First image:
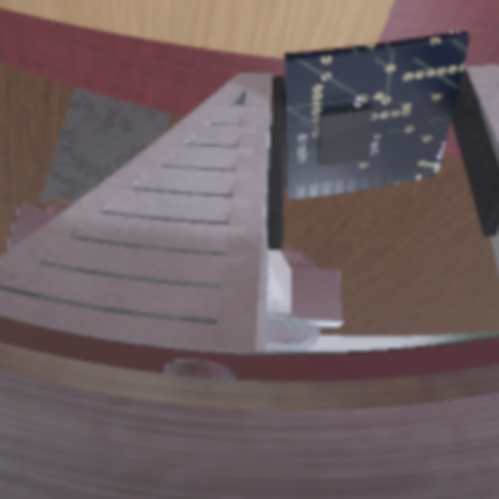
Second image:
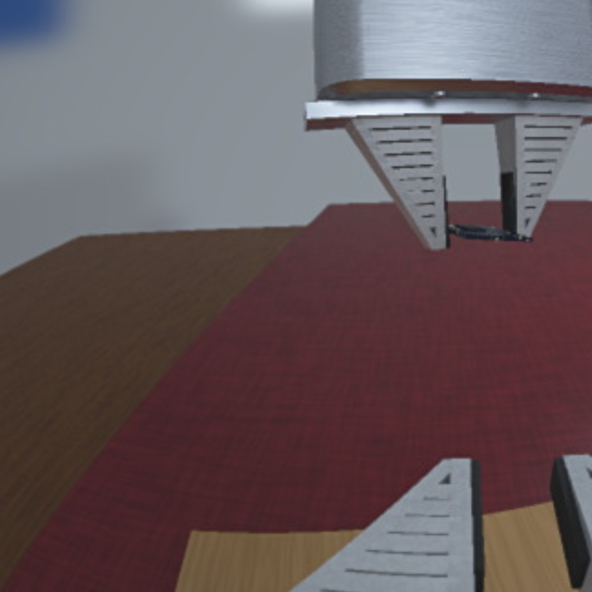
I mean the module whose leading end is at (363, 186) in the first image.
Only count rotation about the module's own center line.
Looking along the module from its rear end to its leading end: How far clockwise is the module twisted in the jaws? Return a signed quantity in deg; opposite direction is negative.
-8
